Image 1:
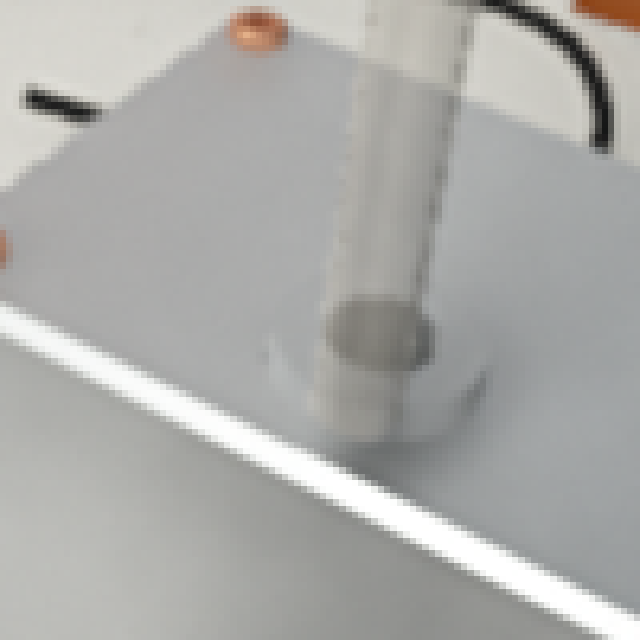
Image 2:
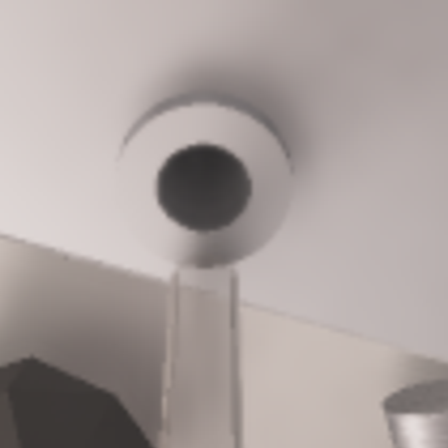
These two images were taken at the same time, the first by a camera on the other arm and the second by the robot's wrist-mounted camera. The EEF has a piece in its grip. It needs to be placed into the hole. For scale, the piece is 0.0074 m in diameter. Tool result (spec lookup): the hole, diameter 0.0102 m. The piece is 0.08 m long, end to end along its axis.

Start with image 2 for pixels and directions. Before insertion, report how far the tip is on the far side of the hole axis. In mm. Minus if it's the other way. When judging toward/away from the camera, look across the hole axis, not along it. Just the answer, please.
11
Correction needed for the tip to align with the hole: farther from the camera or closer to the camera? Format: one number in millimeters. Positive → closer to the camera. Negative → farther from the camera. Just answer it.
11
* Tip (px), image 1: (355,406)
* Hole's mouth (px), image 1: (381,334)
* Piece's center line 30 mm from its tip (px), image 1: (408,92)
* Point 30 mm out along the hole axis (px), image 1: (434,28)
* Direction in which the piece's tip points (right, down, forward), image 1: [-0.08, 0.73, 0.68]
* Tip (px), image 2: (204,284)
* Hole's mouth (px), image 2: (203,188)
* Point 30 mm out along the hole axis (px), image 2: (200,325)
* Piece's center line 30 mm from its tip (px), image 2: (202,438)
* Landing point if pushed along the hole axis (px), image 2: (204,280)
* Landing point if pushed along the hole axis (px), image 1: (354,415)
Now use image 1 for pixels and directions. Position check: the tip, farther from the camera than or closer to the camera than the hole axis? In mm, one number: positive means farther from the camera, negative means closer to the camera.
-11
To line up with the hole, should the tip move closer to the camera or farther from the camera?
Farther
